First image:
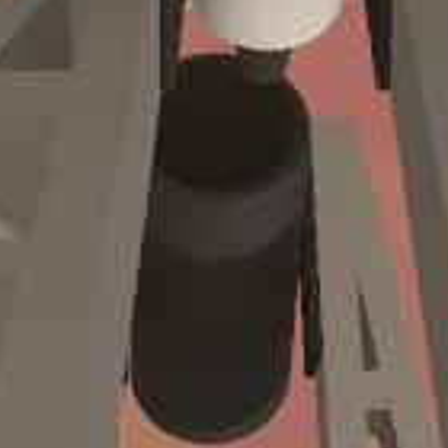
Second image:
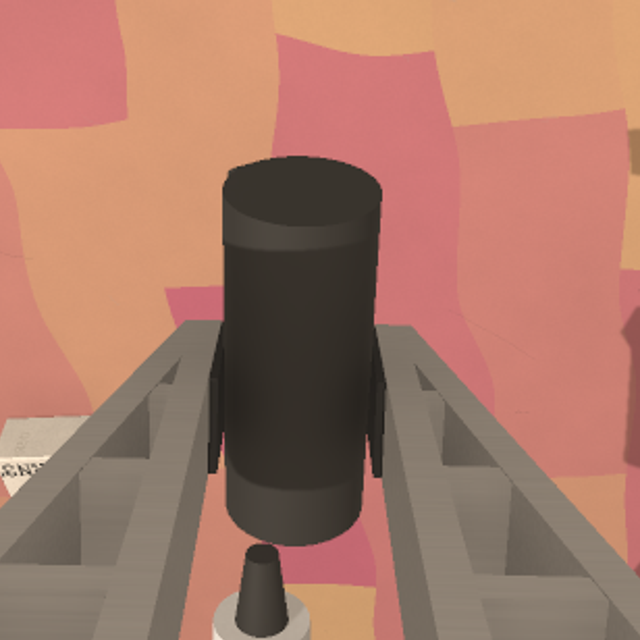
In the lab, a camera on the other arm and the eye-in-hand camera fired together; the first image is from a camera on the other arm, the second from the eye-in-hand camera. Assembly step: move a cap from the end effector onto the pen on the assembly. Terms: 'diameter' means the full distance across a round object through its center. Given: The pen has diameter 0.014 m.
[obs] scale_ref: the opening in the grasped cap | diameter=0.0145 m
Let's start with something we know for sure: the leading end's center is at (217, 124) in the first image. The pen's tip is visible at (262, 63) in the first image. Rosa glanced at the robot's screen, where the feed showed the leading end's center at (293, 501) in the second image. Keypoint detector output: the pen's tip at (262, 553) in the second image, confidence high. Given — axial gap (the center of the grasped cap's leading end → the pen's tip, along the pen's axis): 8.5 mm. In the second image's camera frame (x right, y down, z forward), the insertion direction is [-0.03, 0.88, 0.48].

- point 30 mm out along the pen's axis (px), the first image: (252, 241)
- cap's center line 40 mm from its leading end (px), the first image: (210, 357)
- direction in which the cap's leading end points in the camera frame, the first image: [0.04, -0.72, -0.69]
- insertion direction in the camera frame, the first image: [0.04, -0.68, -0.74]
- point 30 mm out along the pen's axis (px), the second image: (264, 347)
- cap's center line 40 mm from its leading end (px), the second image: (301, 210)
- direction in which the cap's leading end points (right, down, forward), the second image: [-0.03, 0.85, 0.53]
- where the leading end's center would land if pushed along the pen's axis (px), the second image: (292, 556)
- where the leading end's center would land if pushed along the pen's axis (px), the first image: (218, 69)
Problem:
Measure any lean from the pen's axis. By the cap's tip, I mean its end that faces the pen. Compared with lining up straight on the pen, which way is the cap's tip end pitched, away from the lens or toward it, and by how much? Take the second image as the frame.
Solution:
Away from the lens, 3°
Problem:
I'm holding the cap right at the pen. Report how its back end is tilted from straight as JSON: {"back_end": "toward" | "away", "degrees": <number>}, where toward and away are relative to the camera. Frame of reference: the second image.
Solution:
{"back_end": "toward", "degrees": 3}
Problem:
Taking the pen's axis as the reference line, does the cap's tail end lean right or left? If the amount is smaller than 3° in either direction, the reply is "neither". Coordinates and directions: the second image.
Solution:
neither
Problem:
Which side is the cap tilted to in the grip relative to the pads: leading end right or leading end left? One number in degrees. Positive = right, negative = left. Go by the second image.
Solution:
0
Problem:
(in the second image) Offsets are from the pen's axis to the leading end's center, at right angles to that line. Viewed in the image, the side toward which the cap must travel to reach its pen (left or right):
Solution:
Left
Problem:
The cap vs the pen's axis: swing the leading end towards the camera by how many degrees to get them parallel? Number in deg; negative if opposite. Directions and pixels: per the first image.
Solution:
3
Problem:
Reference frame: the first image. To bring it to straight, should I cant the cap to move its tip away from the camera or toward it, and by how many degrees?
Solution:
Tip toward the camera, 3°
